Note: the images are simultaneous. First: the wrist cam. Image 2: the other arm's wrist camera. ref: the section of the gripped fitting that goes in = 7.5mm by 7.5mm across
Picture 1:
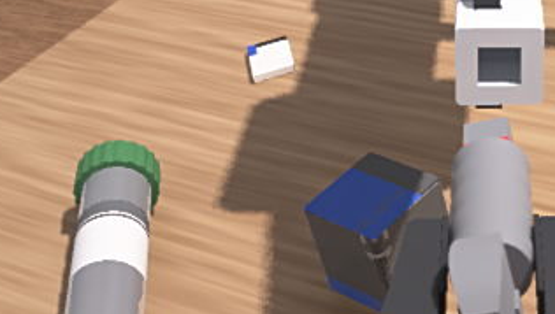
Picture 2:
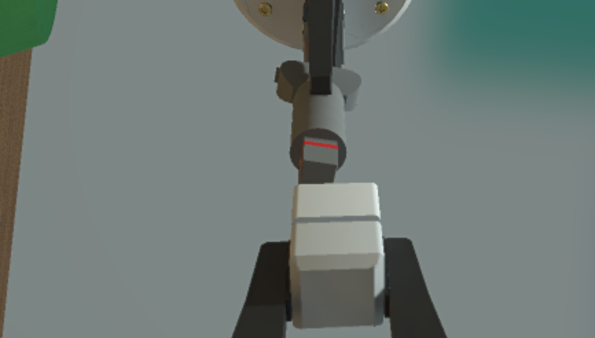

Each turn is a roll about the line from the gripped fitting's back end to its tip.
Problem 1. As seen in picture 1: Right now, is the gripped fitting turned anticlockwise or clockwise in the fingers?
Anticlockwise

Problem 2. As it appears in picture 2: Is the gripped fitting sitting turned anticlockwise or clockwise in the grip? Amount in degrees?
Clockwise, 12°

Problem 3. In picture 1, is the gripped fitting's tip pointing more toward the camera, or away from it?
Away
